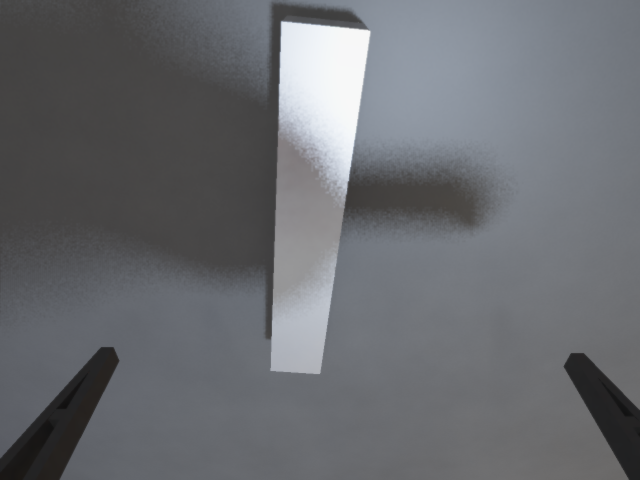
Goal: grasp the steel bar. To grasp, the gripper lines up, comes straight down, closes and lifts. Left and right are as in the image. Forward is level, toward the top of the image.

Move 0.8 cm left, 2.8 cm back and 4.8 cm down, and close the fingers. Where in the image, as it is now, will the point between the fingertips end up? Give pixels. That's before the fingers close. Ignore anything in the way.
(312, 302)

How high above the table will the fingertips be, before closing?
0.4 cm

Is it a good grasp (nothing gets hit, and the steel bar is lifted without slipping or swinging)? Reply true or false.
true
